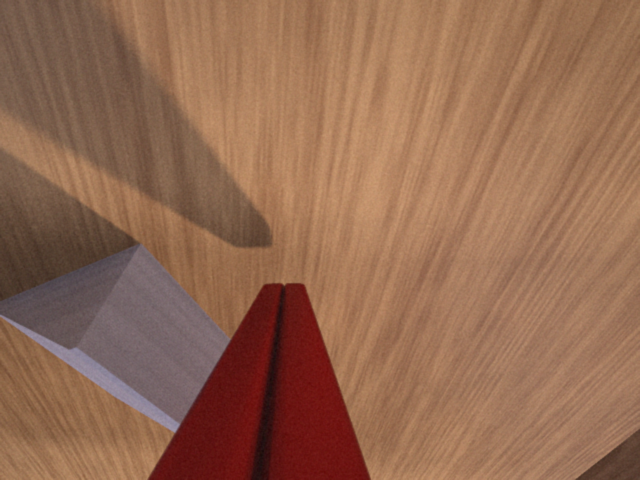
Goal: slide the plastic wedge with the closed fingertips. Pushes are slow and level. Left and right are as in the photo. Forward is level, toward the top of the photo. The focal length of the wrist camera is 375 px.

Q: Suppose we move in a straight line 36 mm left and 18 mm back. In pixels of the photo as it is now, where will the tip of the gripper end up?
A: (165, 333)

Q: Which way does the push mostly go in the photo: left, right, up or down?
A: left

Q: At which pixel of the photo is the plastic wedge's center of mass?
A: (132, 353)

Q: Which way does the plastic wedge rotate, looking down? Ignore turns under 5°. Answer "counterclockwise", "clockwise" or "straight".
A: straight
